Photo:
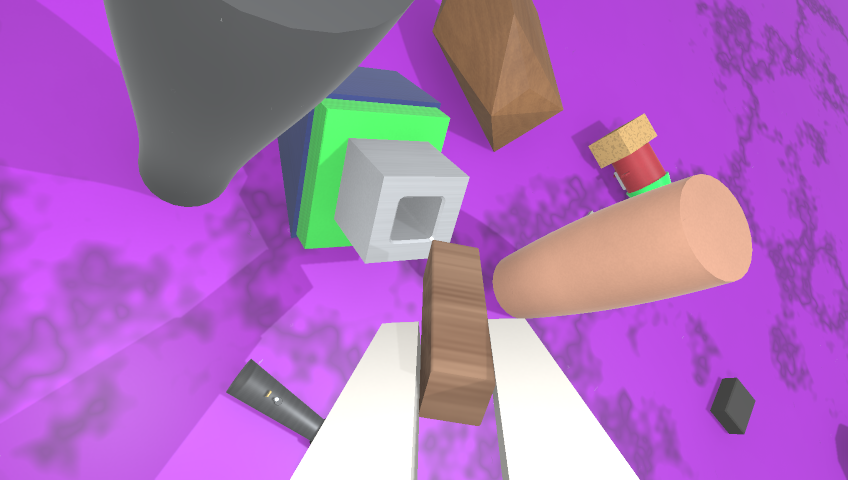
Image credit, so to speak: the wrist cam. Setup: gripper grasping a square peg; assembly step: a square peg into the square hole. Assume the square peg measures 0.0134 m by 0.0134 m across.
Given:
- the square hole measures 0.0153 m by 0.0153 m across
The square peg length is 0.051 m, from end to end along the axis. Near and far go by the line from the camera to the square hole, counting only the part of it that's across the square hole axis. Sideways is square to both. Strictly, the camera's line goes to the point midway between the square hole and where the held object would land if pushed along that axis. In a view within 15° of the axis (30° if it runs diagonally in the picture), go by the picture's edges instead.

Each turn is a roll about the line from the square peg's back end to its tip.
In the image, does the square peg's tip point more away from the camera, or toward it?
Away
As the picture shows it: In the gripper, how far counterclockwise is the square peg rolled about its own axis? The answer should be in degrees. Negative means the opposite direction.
-15.0
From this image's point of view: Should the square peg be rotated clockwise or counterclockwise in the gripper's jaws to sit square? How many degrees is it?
Counterclockwise, 15.0 degrees
